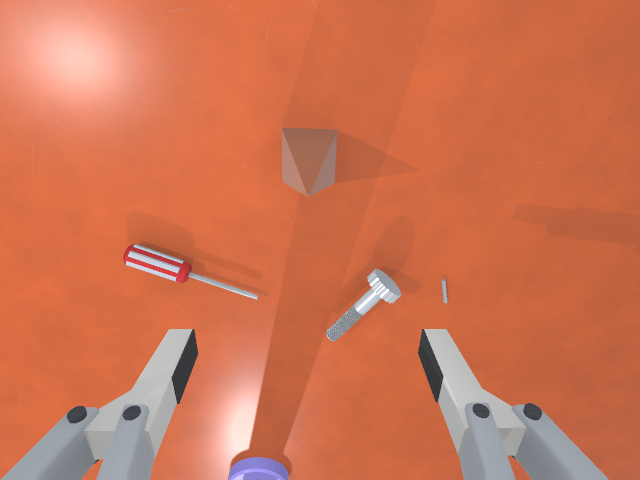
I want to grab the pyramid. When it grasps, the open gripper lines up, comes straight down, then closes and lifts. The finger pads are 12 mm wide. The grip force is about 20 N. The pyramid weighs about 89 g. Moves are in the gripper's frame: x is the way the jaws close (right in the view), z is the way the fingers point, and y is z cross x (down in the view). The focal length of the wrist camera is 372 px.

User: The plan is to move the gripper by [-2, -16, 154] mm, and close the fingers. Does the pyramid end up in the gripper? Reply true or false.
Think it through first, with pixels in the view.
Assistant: Open fingertips: [249, 180] and [365, 182]
Their height above the table: 85 mm
Way in: clear.
The fingers overlap it by 26 mm from their tips.
Width at the pads: 12 mm
Once gripped, the pads press on it about 15° from head-on.
Weight: about 89 g
Center of mass: [308, 164], 1 mm horizontally from the middle of where it's gripped
The pads can hold that.
Answer: true
